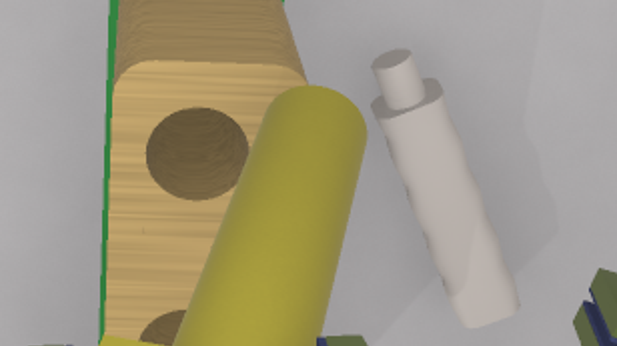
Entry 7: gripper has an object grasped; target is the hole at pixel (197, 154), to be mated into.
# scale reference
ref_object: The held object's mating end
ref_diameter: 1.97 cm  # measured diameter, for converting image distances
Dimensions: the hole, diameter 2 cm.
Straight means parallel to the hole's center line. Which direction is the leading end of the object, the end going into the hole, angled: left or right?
right

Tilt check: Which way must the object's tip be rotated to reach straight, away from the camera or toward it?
The tip must be rotated 2° away from the camera.

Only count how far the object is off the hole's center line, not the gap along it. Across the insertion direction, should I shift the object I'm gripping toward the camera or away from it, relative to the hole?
I should shift it away from the camera.

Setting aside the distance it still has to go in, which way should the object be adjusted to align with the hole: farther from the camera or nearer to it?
Farther

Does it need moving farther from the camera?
Yes.

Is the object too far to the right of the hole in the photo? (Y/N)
Y

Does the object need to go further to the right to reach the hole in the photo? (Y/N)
N
